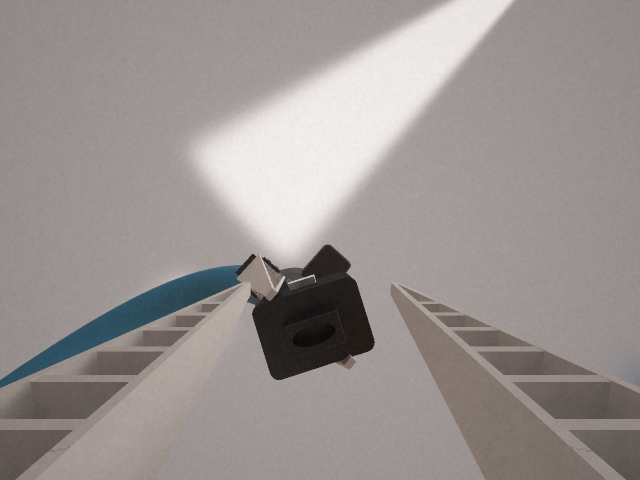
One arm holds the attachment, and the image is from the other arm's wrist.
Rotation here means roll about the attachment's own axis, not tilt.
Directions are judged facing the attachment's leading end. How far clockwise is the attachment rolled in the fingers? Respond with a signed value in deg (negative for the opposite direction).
31
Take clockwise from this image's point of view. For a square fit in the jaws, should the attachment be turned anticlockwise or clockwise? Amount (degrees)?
31° anticlockwise
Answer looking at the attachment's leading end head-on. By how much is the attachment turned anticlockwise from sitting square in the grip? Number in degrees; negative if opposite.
-31
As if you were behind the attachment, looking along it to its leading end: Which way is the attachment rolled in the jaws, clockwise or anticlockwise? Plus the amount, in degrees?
31° anticlockwise
